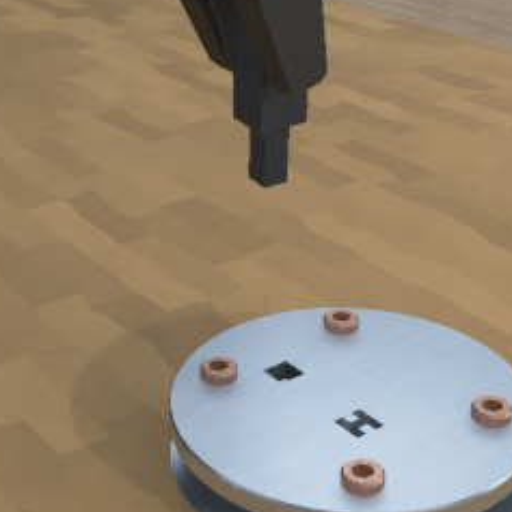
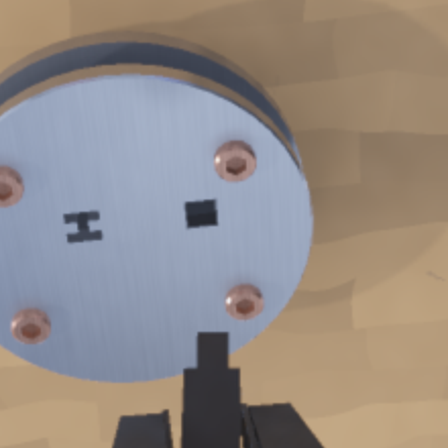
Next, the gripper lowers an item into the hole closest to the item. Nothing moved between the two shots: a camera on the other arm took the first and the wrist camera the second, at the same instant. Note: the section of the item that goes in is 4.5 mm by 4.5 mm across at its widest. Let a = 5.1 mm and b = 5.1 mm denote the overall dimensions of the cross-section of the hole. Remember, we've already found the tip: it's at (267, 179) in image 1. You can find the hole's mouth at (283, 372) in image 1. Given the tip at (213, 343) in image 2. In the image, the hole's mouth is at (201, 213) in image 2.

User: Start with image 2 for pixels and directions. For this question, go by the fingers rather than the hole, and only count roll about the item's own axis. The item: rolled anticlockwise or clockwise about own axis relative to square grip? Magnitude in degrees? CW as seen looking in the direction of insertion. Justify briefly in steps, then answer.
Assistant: Across its tip, its midline runs from (197, 343) to (229, 343)
Square in the fingers, that would run from (197, 343) to (229, 343)
So it's rolled about 0°
Answer: 0°
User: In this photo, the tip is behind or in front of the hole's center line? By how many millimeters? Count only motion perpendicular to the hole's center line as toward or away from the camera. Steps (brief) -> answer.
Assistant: Image 2: tip at (213, 343), hole at (201, 213)
Image 1: tip at (267, 179), hole at (283, 372)
Let g be the gap along the axis, d the offset away from image 2's camera, and s the offset to the right in image 2
s ≈ -1.2 mm
In image 2 it looks 18.2 mm out along the axis: 0.57 g + 0.82 d = 18.2
In image 1 it looks 30.7 mm out along the axis: 0.85 g + 0.36 d + 0.4 s = 30.7
Solving: g = 38.7 mm, d = -4.7 mm
Answer: In front, 4.7 mm
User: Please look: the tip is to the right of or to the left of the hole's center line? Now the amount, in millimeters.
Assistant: Left, 1.2 mm
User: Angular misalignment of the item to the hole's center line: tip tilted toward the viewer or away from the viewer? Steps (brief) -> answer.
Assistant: If it were straight, the item would be seen about 40° from end-on
It's seen about 38° from end-on
Its back end leans 40 - 38 = 2° toward the viewer, so its tip points away from the viewer
Answer: Away
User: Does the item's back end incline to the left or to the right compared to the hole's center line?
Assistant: Left
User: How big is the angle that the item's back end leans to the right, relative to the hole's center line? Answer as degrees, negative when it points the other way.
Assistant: -6
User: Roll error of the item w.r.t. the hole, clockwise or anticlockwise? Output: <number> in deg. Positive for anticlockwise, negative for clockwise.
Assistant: -3
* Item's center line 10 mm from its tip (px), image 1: (269, 124)
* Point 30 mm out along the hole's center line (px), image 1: (285, 219)
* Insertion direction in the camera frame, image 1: [0.02, 0.93, 0.37]
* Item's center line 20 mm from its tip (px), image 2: (212, 438)
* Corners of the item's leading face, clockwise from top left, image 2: (197, 331), (229, 330), (229, 355), (198, 356)
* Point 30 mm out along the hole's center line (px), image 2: (219, 328)
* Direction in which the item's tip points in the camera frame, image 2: [0.00, -0.64, 0.77]
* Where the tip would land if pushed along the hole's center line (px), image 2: (190, 190)
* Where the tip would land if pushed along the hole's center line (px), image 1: (267, 384)
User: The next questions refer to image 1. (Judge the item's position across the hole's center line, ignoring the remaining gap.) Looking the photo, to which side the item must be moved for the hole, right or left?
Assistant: Right
